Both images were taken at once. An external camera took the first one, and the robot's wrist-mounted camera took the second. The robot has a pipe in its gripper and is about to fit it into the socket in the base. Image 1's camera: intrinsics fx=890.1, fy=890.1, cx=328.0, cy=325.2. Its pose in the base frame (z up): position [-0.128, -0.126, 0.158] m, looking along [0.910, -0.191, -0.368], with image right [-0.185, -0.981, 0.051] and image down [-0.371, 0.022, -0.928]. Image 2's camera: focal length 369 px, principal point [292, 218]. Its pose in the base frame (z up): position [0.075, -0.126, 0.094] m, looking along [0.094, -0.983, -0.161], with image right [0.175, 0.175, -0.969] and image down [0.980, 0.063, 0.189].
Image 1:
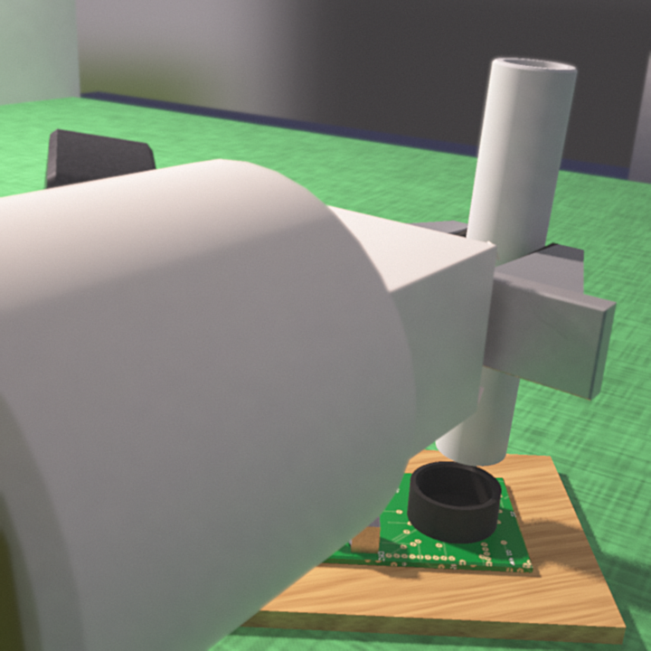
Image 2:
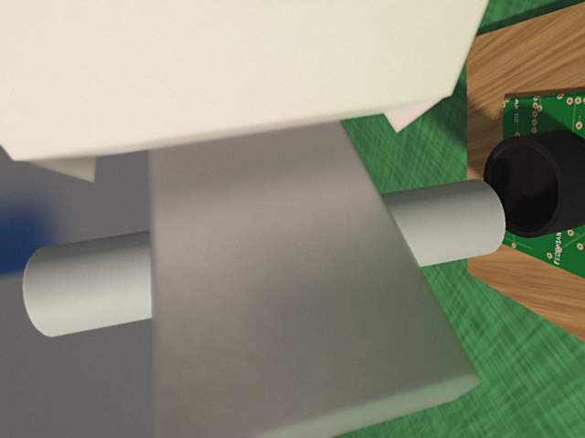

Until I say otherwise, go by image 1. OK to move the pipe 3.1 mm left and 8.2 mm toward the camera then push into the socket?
Not yet. Swing the pipe's rear end 2° left, pivoting on its tip. Then make that move, and guide it straight in.
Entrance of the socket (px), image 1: [455, 484]
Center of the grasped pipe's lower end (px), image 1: [470, 447]
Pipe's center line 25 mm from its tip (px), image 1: [483, 372]
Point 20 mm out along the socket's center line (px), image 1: [463, 424]
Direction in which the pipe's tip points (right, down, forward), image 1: [-0.08, 0.92, 0.39]
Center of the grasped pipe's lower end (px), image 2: [477, 216]
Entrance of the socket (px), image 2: [518, 188]
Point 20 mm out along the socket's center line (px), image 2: [449, 201]
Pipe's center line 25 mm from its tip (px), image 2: [392, 231]
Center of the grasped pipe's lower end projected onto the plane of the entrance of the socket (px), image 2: [504, 211]
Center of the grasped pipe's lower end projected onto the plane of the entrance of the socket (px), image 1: [467, 471]
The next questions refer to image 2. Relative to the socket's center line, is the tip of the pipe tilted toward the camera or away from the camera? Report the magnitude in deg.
Toward, 1°
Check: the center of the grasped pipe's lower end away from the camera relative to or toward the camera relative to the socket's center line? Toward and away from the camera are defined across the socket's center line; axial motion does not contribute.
Away
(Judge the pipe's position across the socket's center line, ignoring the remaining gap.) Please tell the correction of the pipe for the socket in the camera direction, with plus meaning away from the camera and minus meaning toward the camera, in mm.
-6.9 mm
